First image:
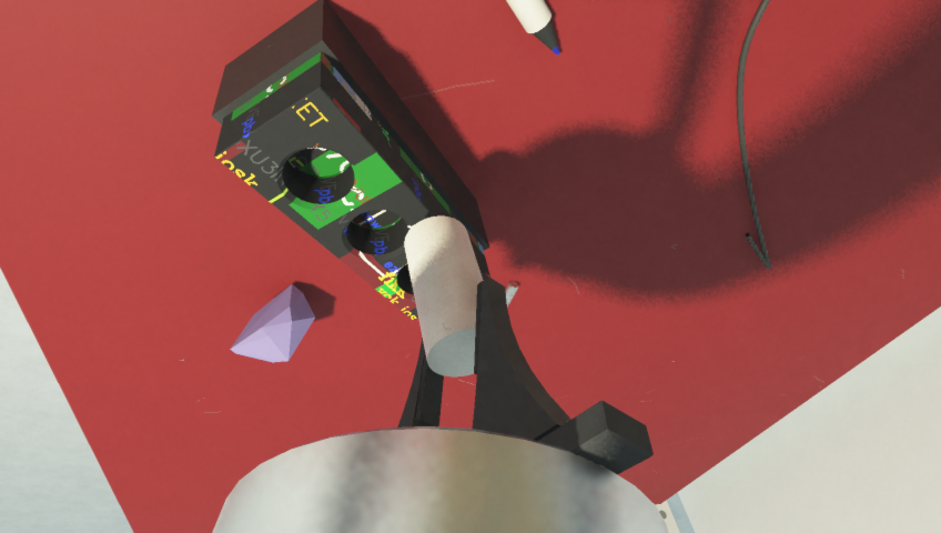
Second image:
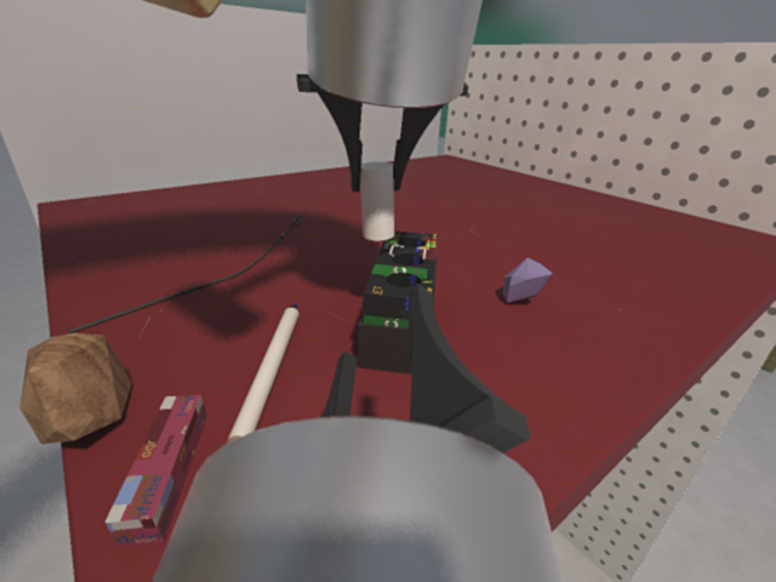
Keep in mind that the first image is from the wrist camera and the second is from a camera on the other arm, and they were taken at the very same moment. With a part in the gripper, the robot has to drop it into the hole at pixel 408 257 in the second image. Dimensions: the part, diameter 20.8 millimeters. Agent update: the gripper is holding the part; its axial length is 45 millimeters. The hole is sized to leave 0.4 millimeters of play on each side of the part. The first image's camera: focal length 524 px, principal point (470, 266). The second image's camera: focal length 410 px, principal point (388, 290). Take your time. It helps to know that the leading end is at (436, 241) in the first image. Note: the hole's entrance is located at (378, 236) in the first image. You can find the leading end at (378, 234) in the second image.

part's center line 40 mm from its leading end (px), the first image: (461, 338)
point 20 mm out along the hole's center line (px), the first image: (381, 279)
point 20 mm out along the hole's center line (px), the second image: (410, 229)
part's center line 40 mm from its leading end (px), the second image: (376, 174)
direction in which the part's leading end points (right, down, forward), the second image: [0.03, 0.87, 0.50]
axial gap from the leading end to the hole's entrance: 14.3 mm
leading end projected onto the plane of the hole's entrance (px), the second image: (378, 254)
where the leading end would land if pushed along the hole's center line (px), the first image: (430, 211)

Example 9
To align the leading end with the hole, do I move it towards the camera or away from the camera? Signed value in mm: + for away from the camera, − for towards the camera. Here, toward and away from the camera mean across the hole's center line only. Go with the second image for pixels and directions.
-3.8

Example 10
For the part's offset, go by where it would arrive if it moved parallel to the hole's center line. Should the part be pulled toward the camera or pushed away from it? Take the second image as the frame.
pulled

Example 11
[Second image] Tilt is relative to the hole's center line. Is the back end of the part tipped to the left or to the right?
left

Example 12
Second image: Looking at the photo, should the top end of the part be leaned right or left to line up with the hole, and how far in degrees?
Right, 4°
